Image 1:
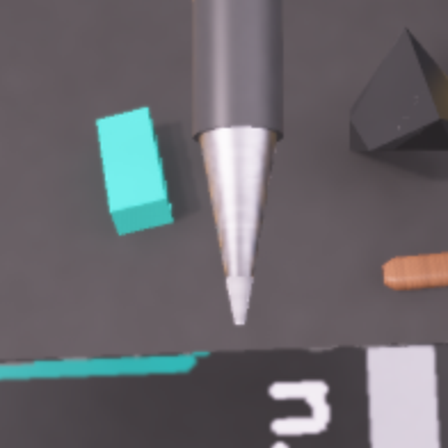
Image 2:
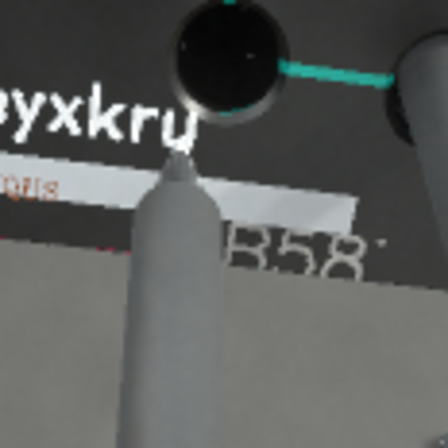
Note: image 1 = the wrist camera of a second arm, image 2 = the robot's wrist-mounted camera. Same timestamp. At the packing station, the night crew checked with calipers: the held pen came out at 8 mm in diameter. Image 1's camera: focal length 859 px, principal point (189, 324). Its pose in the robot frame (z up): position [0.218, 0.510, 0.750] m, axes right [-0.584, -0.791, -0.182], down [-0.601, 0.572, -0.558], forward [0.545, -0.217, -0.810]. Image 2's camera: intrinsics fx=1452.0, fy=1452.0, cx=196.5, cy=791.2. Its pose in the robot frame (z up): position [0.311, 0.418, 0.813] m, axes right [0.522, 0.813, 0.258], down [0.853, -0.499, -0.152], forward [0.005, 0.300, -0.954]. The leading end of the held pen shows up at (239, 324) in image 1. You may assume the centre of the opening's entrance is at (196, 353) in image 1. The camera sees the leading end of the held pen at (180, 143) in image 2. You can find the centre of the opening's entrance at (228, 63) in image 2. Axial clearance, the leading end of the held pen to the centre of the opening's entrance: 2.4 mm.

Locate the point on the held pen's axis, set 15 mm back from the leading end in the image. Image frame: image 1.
(238, 156)
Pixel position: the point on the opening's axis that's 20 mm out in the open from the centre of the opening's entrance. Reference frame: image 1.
(186, 106)
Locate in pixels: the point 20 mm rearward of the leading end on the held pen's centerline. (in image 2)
(177, 242)
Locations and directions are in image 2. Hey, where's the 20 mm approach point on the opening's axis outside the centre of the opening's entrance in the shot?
(238, 157)
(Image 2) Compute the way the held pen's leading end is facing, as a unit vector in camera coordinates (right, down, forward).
[0.01, -0.74, 0.68]
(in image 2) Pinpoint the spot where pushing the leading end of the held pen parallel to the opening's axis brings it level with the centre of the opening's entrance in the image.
(179, 132)
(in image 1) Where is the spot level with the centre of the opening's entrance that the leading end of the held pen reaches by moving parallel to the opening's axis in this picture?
(240, 351)
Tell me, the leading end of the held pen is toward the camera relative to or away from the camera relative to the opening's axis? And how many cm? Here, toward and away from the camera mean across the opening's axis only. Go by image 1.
0.7 cm away
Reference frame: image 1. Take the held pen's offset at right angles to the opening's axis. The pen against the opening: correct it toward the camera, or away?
toward the camera
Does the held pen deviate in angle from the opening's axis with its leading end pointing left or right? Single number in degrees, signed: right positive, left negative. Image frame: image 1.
-2
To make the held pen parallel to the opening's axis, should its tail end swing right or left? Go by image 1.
left
